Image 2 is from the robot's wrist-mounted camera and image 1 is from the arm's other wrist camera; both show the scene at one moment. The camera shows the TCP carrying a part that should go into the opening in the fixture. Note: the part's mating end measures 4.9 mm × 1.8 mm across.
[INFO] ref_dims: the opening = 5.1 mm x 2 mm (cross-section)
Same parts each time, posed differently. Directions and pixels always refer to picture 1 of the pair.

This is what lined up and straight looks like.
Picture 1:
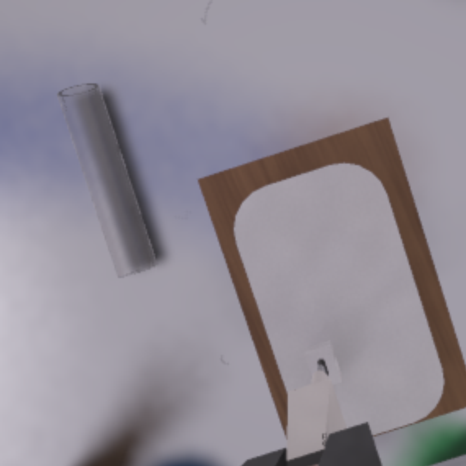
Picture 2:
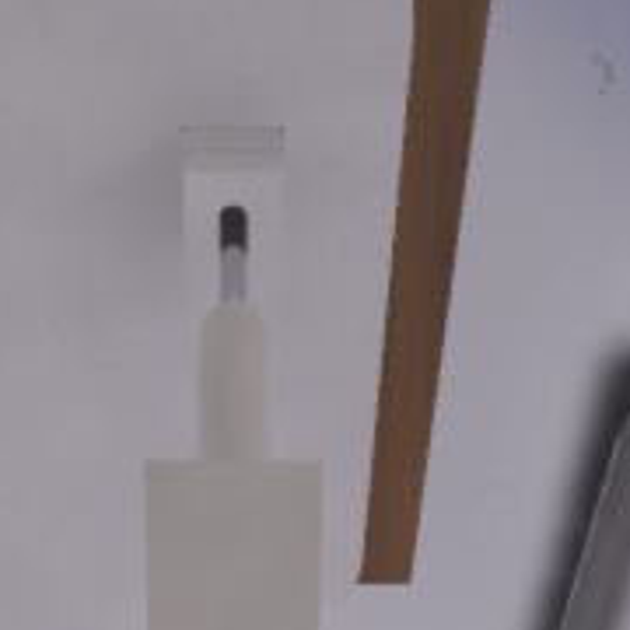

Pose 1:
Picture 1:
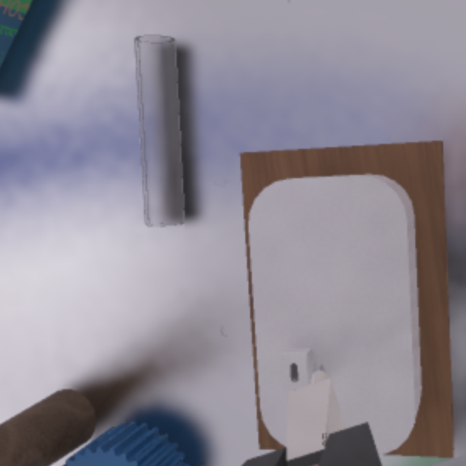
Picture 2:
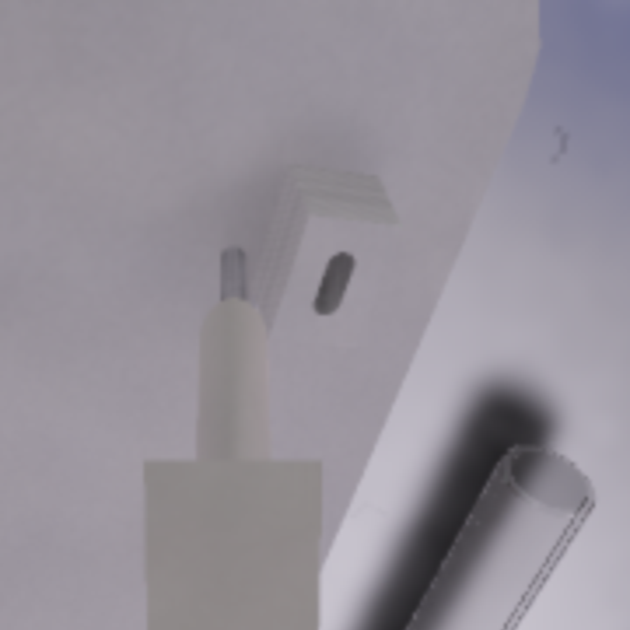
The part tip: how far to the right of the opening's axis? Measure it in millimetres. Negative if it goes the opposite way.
+7

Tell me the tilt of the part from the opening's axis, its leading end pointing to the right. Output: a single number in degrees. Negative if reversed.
-13

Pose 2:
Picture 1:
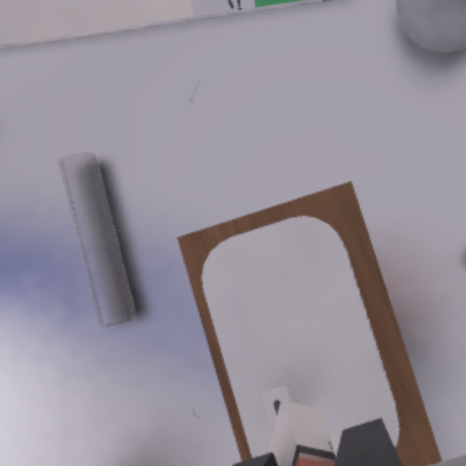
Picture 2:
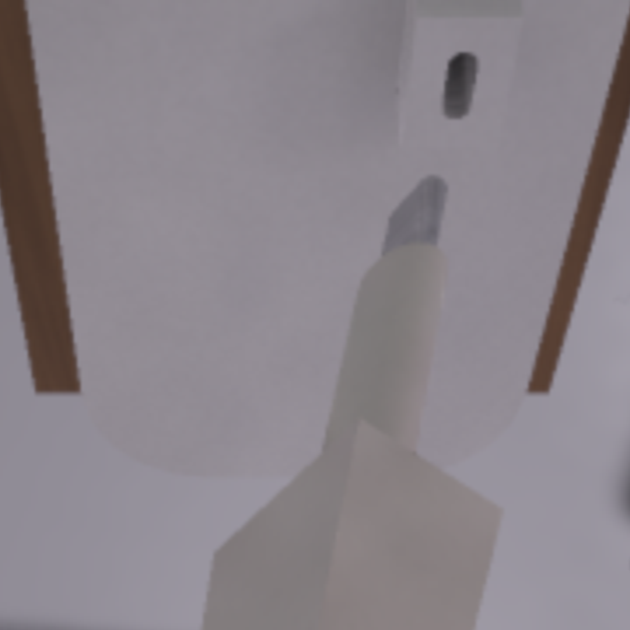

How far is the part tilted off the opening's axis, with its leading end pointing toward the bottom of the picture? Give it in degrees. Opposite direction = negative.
0

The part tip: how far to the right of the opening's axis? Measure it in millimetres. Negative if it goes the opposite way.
+3

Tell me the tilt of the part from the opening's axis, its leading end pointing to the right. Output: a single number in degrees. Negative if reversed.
-12

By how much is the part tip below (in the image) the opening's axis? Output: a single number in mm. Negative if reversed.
-1

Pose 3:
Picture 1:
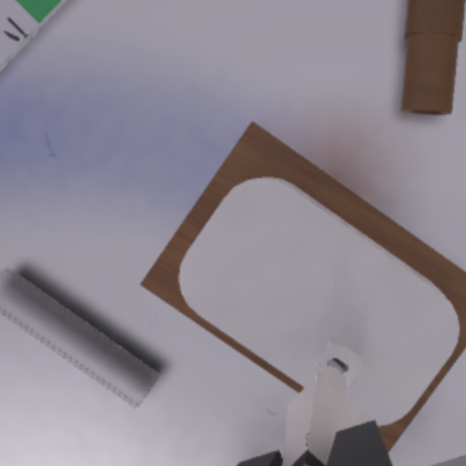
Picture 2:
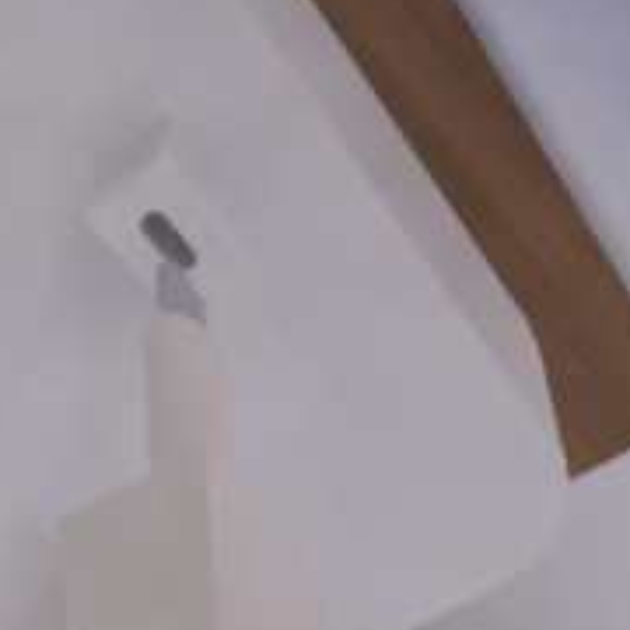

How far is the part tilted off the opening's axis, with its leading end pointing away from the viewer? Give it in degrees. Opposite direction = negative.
-2

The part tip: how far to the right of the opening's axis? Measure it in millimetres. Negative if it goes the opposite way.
-1

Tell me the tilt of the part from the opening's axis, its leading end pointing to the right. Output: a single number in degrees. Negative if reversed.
+3

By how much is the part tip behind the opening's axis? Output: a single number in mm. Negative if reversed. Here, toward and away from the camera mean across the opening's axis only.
-1

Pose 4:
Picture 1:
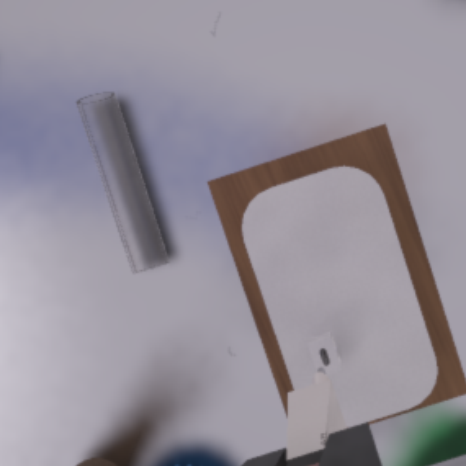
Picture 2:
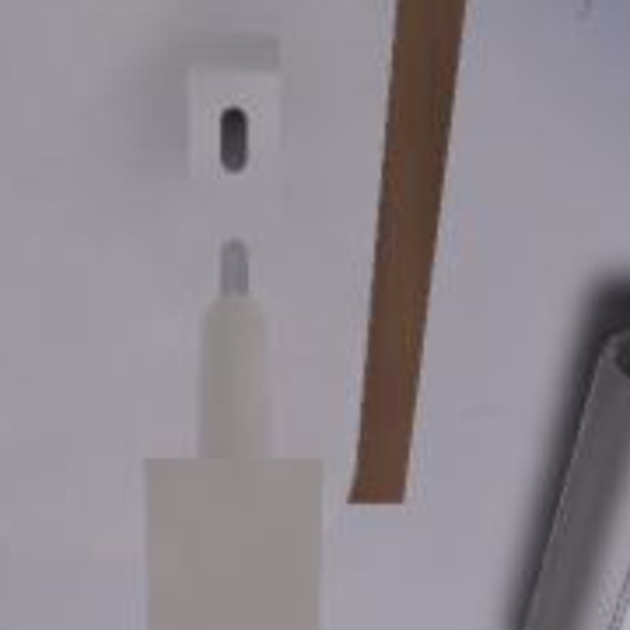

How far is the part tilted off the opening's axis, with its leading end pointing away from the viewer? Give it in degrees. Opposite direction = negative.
0

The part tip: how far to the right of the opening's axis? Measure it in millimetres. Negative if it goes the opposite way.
0

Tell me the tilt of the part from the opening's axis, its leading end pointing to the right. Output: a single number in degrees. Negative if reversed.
0

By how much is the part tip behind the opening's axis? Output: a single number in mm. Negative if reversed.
0
